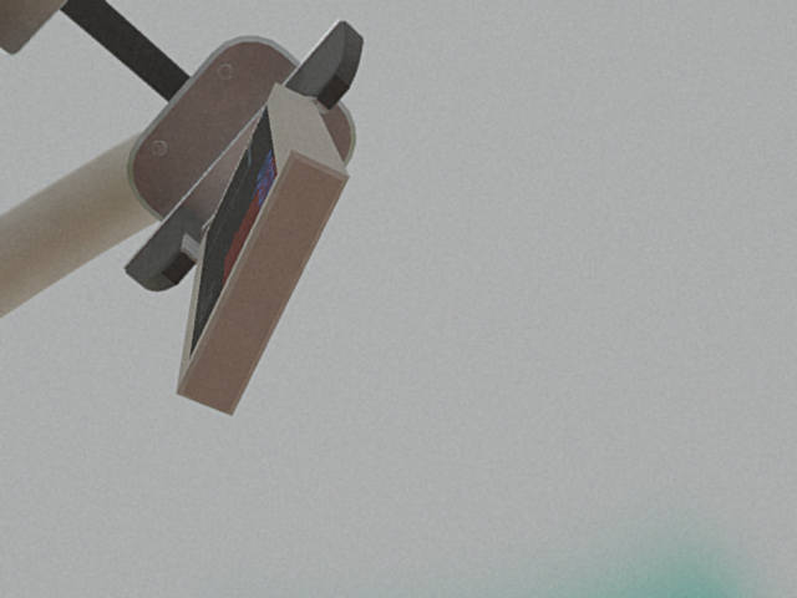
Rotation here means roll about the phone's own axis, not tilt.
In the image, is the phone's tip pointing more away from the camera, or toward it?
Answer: Toward
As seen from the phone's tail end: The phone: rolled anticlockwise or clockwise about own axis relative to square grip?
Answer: Clockwise
